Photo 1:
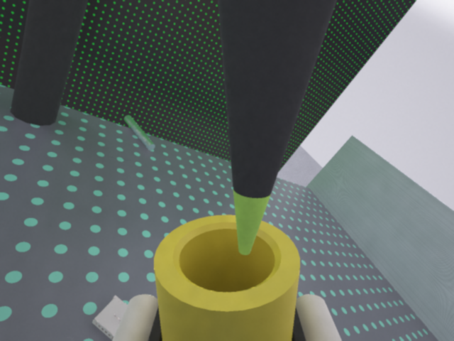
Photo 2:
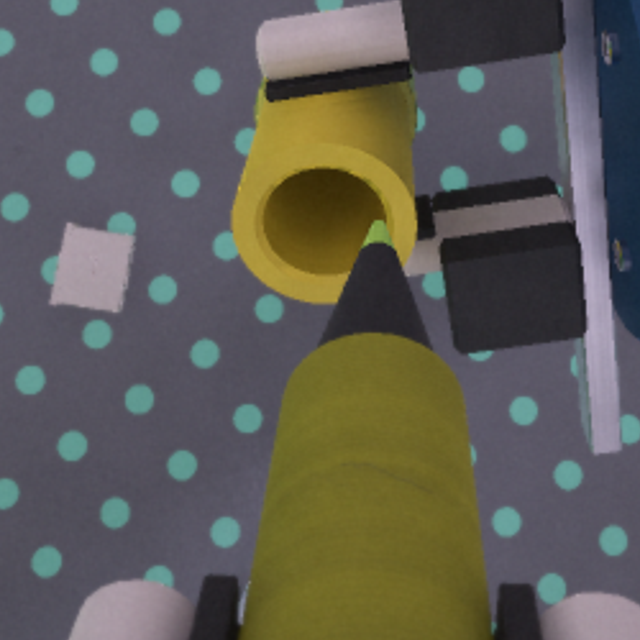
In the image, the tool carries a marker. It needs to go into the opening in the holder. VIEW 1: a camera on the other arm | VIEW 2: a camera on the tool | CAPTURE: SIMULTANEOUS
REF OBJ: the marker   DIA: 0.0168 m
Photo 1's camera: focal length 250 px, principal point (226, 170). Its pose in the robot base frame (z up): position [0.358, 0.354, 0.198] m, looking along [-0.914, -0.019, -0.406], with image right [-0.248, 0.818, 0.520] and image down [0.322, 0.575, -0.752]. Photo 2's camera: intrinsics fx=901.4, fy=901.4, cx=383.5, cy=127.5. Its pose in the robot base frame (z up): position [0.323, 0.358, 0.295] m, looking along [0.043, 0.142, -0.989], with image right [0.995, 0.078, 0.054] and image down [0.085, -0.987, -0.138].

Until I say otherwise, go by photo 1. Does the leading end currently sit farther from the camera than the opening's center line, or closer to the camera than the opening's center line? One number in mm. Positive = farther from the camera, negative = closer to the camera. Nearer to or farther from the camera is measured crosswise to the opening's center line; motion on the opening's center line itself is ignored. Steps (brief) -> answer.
Photo 1: leading end at (244, 251), opening at (226, 250)
Photo 2: leading end at (378, 225), opening at (324, 226)
Let g be the gap along the axis, d the offset away from photo 1's camera, and s the offset to the right in photo 1
s ≈ 2.8 mm
In photo 1 it looks -0.1 mm out along the axis: 0.8 g + 0.6 d - 0.02 s = -0.1
In photo 2 it looks 7.1 mm across the axis (right is positive): -0.97 d - 0.24 s = 7.1
Solving: g = 6.0 mm, d = -8.0 mm
=> -8.0

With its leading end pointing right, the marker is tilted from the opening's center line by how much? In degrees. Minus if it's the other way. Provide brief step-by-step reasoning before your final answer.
Leading end at (244, 251)
30 mm back along its center line: (273, 11)
If it were straight, that would be at (251, 10)
The difference has a component of 22.9 px right
At about 9.62 px/mm, that's 22.9 / 9.62 = 2.4 mm
Its tail end leans asin(2.4 / 30) = 5° that way, so its leading end points left
=> -5

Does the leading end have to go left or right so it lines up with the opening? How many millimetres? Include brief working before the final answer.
Leading end at (244, 251), opening at (226, 250)
Gap along the axis ≈ 6.0 mm
Pushed straight in, it lands at (243, 284)
Its miss has a component of 16.9 px right
Scale that way ≈ 5.97 px/mm
Offset = 16.9 / 5.97 = 2.8 mm
=> left, 2.8 mm

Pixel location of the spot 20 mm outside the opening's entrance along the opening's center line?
(226, 142)

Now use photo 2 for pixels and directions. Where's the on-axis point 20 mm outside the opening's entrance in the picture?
(314, 312)

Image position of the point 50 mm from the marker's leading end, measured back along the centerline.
(370, 502)

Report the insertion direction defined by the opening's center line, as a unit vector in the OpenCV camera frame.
[0.00, -0.41, 0.91]

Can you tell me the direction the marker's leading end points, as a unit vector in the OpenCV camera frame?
[0.01, -0.34, 0.94]

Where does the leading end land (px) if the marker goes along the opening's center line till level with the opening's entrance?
(378, 203)
